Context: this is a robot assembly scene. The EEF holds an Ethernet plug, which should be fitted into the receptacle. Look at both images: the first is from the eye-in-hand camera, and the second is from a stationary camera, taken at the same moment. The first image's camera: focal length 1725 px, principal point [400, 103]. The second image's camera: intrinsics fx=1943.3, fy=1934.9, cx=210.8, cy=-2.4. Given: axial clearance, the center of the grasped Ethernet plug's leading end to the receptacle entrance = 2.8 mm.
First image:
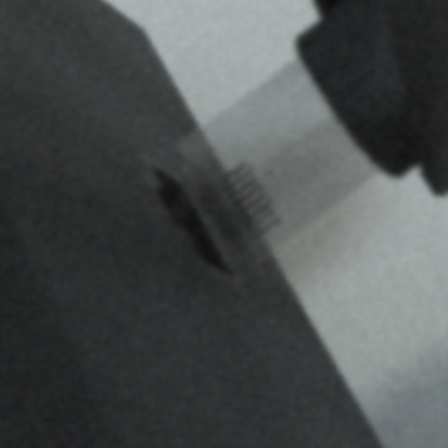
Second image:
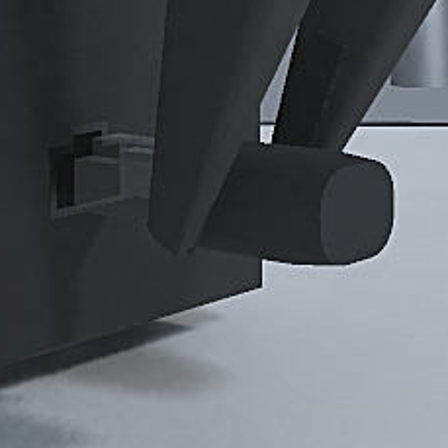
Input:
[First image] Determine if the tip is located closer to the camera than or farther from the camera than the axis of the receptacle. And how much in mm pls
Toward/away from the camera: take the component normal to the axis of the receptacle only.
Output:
0 mm
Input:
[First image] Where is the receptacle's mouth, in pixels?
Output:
[191, 221]
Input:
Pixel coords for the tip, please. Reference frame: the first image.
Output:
[215, 204]
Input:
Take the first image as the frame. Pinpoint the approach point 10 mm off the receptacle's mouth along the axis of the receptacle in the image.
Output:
[276, 159]
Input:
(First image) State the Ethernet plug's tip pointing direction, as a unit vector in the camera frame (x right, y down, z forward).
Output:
[-0.80, 0.59, 0.11]
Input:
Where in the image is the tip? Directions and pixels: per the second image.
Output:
[104, 178]
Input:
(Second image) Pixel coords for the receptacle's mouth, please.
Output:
[88, 175]
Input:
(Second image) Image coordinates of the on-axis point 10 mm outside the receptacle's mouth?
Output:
[146, 183]
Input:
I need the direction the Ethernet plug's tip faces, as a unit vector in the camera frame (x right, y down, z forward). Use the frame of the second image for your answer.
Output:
[-0.77, -0.04, 0.64]
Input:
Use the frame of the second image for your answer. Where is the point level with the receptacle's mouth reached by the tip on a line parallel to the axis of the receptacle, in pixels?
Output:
[88, 175]
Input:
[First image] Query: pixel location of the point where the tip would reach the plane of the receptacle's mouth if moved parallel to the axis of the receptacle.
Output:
[191, 221]
